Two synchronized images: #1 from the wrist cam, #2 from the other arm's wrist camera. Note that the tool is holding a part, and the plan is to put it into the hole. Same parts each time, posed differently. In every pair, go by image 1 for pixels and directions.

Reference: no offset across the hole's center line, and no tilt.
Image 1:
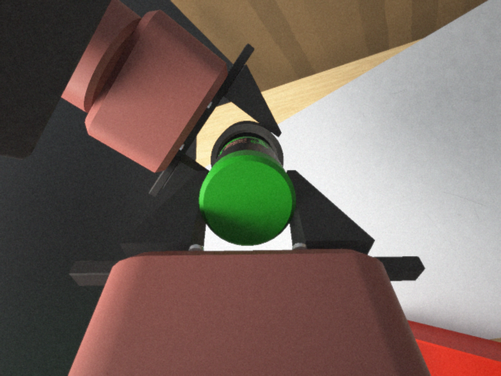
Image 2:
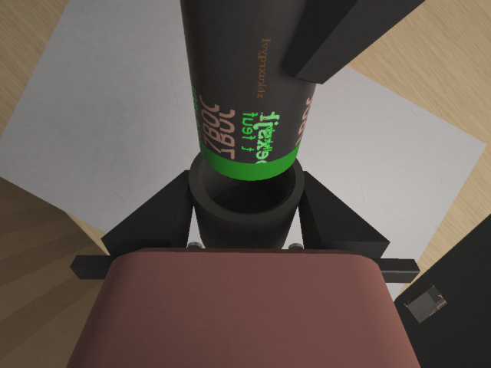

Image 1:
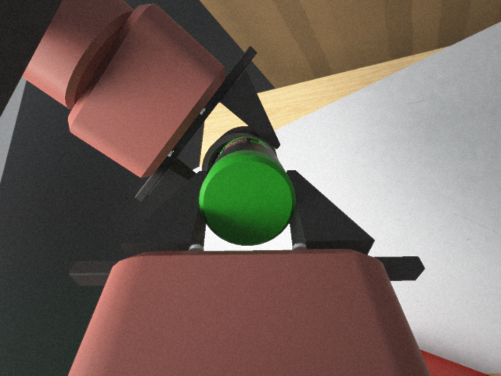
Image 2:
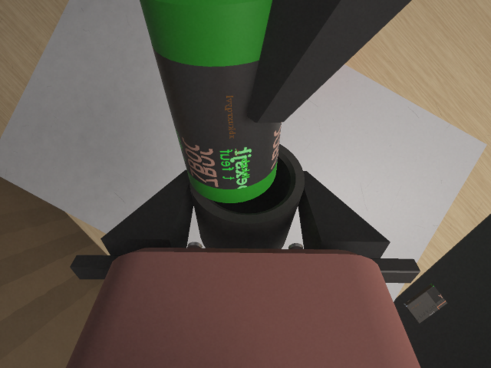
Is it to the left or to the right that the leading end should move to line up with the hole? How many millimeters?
left, 4.7 mm

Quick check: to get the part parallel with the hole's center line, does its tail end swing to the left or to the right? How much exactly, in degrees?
left, 3.1°
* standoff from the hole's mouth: 1.3 mm

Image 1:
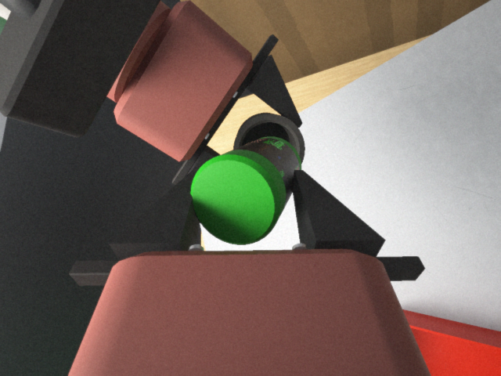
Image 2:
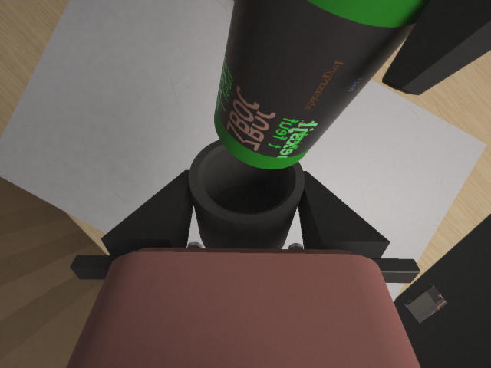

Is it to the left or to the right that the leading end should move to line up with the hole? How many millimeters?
right, 0.3 mm

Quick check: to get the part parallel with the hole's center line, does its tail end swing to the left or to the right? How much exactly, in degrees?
right, 18.1°
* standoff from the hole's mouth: 25.1 mm

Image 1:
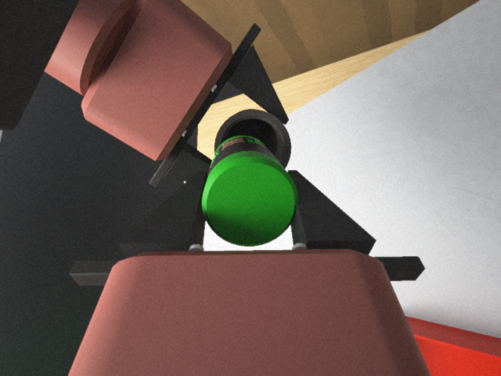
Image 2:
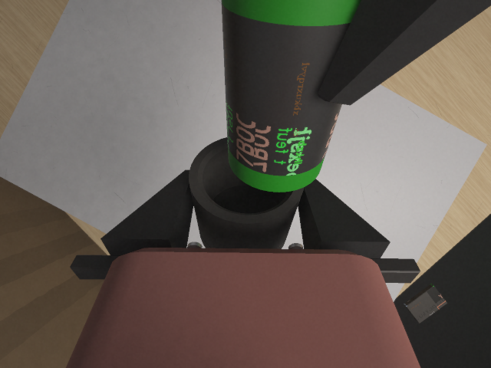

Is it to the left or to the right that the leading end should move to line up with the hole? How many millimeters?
right, 7.3 mm

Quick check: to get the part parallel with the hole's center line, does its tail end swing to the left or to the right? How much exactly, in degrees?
left, 3.6°
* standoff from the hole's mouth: 10.0 mm
